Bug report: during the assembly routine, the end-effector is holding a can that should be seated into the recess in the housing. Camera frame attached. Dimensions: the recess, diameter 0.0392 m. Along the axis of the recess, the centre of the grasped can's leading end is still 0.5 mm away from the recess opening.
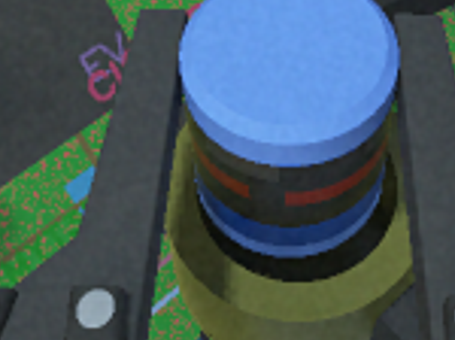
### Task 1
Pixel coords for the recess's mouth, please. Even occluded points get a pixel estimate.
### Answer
(296, 180)
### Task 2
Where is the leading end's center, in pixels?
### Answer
(289, 169)
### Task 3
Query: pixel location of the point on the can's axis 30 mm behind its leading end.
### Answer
(289, 74)
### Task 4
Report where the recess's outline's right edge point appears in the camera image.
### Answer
(397, 182)
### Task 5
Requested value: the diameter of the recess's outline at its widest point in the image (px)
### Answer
202 px
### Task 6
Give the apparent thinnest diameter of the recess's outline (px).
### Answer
186 px
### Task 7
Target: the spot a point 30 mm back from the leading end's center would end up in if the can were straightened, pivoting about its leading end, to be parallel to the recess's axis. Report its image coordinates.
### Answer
(290, 74)
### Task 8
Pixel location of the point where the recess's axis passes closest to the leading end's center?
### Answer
(296, 178)
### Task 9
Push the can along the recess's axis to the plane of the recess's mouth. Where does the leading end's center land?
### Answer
(289, 170)
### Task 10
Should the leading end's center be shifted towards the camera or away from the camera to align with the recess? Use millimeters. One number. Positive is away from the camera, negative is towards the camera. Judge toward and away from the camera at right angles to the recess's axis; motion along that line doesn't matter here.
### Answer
-1.9
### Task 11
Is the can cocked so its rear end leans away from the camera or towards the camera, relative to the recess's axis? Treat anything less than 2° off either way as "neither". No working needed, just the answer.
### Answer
neither
